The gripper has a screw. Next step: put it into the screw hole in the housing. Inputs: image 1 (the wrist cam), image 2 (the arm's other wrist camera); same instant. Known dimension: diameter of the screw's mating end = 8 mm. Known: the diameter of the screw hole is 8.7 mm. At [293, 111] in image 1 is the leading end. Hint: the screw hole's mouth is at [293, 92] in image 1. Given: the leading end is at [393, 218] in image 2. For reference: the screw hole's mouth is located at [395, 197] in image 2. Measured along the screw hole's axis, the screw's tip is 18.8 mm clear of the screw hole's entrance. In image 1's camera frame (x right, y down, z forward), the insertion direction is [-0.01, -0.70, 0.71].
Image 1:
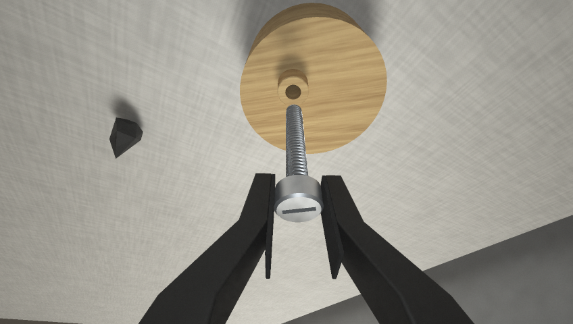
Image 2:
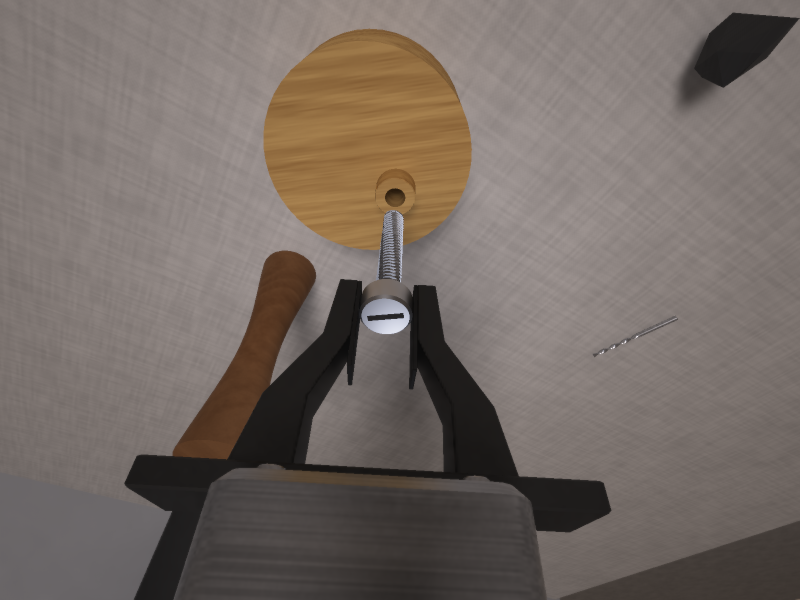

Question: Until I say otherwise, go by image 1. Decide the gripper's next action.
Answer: It's lined up and straight, so push it straight in.
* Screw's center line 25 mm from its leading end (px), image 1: [295, 143]
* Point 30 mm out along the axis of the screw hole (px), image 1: [294, 123]
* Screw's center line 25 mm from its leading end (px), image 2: [390, 253]
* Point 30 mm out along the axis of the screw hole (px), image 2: [392, 233]
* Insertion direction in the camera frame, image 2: [0.02, -0.64, 0.77]
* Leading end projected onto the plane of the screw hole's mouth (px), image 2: [395, 197]
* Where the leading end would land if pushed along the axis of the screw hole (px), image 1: [293, 92]
